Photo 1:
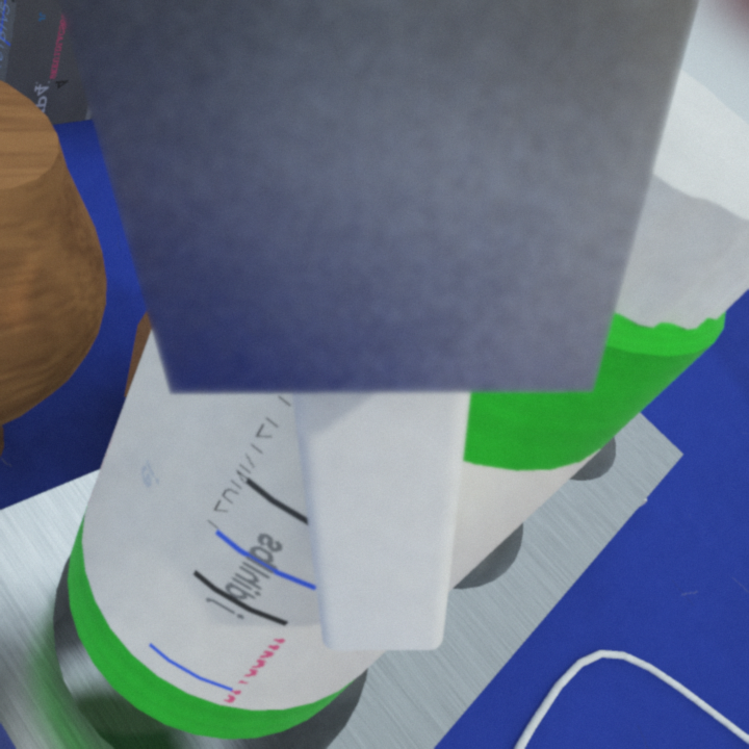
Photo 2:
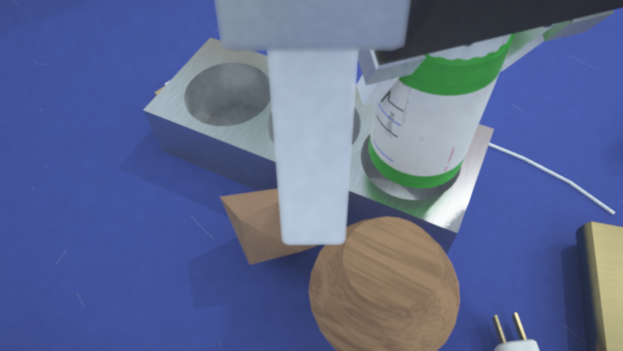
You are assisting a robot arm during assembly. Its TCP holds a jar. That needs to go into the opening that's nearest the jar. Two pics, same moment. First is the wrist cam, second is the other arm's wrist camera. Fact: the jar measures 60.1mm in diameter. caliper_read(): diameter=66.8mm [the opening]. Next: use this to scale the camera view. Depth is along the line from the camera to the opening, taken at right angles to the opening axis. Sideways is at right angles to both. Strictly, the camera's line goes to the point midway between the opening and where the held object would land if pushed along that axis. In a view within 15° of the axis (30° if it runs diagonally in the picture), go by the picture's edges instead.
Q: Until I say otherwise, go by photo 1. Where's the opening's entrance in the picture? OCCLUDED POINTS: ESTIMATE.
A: (226, 610)
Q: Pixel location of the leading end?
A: (228, 581)
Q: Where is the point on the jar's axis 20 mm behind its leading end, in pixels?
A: (263, 528)
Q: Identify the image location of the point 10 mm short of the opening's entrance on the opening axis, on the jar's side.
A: (242, 588)
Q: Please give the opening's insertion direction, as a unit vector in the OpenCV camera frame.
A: [-0.45, 0.66, 0.61]
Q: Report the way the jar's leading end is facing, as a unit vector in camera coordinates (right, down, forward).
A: [-0.45, 0.66, 0.61]
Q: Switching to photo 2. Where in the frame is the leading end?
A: (415, 151)
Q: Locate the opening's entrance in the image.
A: (410, 157)
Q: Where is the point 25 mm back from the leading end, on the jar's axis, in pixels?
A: (421, 125)
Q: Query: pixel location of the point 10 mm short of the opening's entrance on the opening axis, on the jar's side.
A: (412, 148)
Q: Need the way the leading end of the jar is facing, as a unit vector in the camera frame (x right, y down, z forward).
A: [0.03, 0.57, 0.82]
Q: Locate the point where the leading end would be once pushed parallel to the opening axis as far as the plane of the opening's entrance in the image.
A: (412, 161)
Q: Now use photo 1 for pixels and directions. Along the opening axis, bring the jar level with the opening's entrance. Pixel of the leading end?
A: (211, 606)
